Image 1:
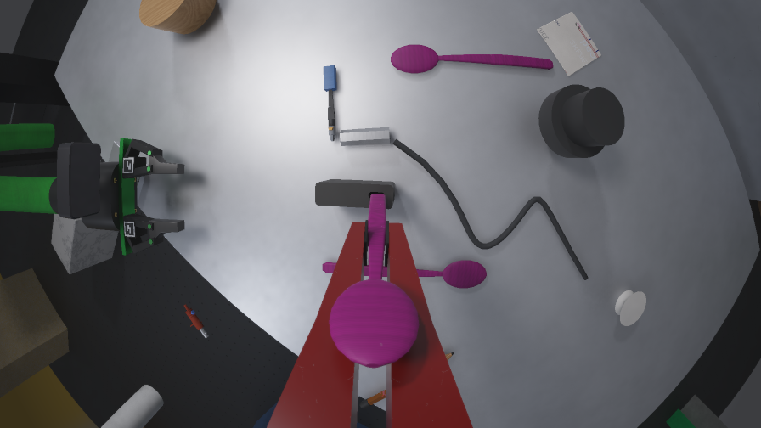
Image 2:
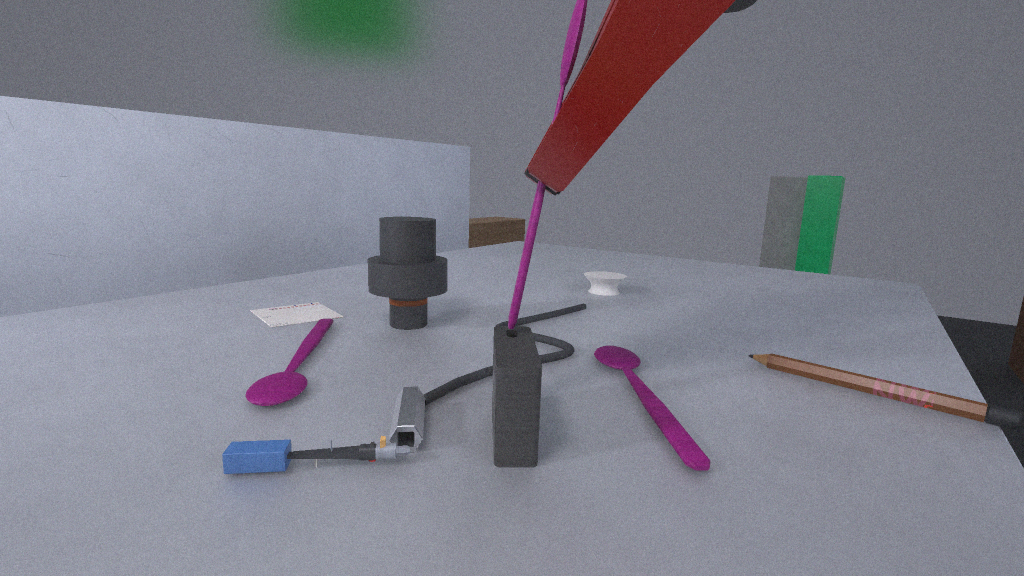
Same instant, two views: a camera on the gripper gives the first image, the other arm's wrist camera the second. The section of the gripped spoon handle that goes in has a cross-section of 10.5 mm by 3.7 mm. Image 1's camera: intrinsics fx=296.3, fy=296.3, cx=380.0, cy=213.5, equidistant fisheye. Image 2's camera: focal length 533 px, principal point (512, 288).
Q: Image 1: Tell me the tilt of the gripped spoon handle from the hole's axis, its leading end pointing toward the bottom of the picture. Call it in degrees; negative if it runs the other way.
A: -11

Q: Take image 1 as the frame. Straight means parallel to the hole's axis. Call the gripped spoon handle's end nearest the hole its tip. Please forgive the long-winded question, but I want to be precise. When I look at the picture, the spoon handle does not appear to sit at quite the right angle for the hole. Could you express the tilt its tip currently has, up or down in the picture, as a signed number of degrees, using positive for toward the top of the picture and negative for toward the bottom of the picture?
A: +11°

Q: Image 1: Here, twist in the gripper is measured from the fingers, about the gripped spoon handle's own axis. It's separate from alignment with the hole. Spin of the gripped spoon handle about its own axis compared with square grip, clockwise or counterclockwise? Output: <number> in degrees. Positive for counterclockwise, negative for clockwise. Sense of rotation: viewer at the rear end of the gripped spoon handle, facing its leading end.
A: 0

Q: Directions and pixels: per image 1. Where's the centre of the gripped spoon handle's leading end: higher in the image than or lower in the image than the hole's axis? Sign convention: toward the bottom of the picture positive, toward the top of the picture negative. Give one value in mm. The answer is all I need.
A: -0.5

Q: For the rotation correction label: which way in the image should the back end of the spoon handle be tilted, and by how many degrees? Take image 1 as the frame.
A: Left, 4°

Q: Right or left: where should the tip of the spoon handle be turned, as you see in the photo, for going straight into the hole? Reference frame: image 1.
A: right

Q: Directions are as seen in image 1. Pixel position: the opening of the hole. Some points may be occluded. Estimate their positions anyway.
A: (376, 195)

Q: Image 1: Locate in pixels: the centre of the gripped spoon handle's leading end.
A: (378, 195)

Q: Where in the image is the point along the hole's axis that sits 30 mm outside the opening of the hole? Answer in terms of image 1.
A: (372, 200)

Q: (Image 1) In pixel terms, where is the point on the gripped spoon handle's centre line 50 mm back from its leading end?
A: (377, 221)

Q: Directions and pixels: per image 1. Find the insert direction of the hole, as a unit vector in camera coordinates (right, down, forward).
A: [0.08, -0.17, 0.98]

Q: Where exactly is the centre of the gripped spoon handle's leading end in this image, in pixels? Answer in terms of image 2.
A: (510, 327)

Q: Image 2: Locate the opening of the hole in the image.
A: (511, 333)

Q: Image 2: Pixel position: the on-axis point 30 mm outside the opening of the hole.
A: (514, 269)

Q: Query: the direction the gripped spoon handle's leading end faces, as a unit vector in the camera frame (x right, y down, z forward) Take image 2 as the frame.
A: [-0.21, 0.97, 0.11]

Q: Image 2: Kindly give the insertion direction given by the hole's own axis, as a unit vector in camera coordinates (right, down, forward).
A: [-0.03, 0.98, 0.20]

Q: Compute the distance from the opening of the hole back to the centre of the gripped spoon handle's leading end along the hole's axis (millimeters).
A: 2.4 mm

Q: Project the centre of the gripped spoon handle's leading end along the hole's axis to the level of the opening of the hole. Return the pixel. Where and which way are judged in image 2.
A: (510, 332)

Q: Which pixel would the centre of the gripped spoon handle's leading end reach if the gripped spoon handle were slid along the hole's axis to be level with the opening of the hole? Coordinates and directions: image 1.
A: (378, 194)

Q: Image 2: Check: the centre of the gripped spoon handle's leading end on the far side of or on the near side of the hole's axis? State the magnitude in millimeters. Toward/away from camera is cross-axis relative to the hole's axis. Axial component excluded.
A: Far side, 1.3 mm

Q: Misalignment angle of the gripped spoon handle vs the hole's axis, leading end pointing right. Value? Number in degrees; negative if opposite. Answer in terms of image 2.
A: -10

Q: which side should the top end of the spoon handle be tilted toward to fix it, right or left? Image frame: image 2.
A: left
